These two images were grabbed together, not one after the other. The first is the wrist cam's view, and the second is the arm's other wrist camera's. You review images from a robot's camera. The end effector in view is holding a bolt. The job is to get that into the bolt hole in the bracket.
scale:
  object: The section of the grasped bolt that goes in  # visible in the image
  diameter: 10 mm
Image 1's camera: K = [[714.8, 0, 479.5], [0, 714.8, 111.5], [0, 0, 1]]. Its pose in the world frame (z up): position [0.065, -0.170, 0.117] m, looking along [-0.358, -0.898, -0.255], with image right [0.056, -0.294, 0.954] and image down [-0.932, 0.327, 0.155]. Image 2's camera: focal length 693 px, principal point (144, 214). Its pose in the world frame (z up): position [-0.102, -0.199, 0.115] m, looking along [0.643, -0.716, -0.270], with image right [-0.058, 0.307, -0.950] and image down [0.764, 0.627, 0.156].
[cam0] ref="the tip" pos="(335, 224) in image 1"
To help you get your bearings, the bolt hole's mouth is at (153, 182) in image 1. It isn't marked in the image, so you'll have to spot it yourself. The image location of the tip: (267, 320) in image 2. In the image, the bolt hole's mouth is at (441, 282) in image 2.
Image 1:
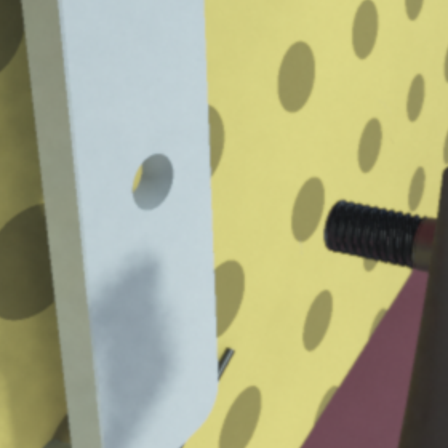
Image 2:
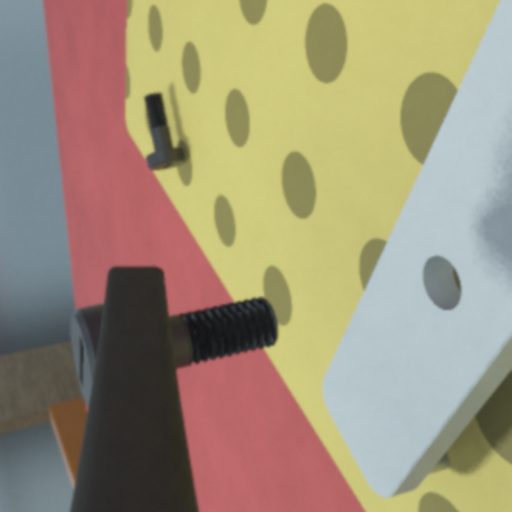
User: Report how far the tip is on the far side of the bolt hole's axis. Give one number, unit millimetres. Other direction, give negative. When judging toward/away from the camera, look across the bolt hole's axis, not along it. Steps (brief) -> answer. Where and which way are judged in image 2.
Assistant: Image 2: tip at (267, 320), bolt hole at (441, 282)
Image 1: tip at (335, 224), bolt hole at (153, 182)
Let g be the gap along the axis, d the offset away from image 2's camera, and s the offset downward in image 2
s ≈ 0.0 mm
In image 2 it looks 31.5 mm out along the axis: 0.8 g + 0.61 d = 31.5
In image 1 it looks 0.7 mm across the axis (down is positive): -1.0 d - 0.07 s = 0.7
Solving: g = 39.9 mm, d = -0.7 mm
Final answer: -0.7

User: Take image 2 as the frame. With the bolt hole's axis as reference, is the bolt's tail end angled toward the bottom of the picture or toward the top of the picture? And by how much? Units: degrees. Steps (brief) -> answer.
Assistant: Tip at (267, 320)
30 mm back along its center line: (115, 355)
If it were straight, that would be at (115, 354)
The difference has a component of 1.0 px toward the bottom of the picture
At about 5.72 px/mm, that's 1.0 / 5.72 = 0.2 mm
Its tail end leans asin(0.2 / 30) = 0° that way
Final answer: 0°

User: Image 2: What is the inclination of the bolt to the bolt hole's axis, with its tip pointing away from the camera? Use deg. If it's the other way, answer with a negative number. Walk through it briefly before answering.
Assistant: If it were straight, the bolt would be seen about 66° from end-on
It's seen about 66° from end-on
Its tail end leans 66 - 66 = 0°
Final answer: 0
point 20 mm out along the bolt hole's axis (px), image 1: (241, 200)
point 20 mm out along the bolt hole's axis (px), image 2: (357, 301)
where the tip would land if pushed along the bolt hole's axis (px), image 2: (443, 282)
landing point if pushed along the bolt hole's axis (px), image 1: (152, 185)

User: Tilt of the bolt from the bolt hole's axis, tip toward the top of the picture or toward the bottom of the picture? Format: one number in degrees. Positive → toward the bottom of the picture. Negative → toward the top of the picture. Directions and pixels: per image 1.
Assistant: 0
